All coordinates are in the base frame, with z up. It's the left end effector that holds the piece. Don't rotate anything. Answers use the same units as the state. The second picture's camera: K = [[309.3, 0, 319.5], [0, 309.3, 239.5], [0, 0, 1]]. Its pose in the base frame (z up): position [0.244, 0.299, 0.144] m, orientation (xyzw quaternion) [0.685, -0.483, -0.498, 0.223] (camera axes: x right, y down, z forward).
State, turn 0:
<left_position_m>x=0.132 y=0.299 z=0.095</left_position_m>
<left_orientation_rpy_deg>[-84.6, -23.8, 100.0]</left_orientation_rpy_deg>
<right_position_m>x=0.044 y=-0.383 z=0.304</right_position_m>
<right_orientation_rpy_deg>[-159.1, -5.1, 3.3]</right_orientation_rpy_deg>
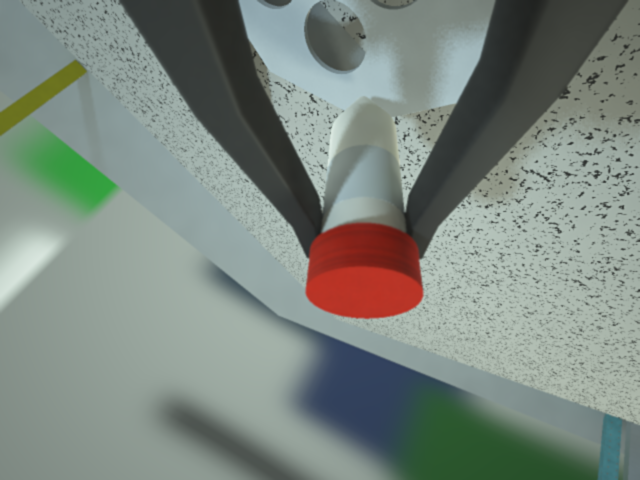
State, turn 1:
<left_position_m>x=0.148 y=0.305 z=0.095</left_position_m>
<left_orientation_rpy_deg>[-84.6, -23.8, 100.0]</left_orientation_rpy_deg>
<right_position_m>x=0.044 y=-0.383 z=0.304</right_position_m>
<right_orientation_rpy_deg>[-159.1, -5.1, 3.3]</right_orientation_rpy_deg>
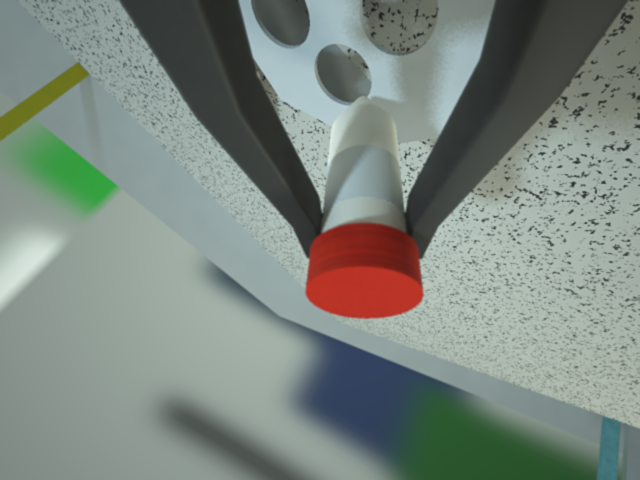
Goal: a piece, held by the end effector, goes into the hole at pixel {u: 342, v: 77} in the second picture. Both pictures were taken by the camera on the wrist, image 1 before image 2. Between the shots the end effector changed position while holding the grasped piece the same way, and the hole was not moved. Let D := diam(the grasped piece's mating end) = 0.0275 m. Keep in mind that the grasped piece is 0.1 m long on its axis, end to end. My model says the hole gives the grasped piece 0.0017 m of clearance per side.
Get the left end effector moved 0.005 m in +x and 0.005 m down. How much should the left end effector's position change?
x=0.005 y=0.000 z=-0.005
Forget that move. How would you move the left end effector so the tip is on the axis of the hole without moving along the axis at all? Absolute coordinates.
x=0.150 y=0.321 z=0.095
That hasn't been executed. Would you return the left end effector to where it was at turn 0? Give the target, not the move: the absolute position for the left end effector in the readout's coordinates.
x=0.132 y=0.299 z=0.095
